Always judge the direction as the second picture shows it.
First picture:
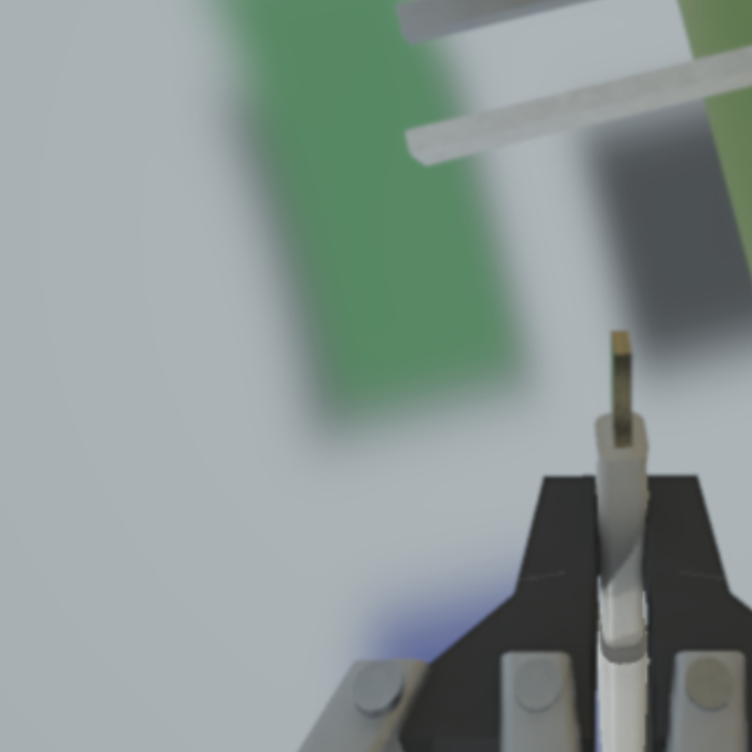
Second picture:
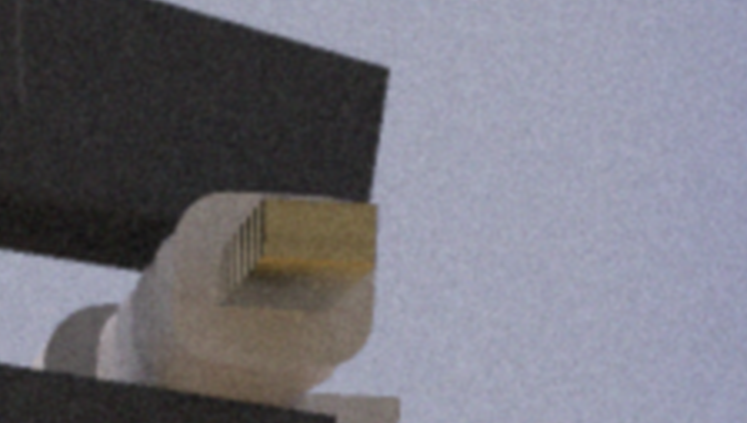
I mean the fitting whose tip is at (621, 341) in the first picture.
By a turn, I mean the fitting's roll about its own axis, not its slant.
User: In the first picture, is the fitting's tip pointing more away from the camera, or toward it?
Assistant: toward

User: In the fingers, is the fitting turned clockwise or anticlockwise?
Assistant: anticlockwise
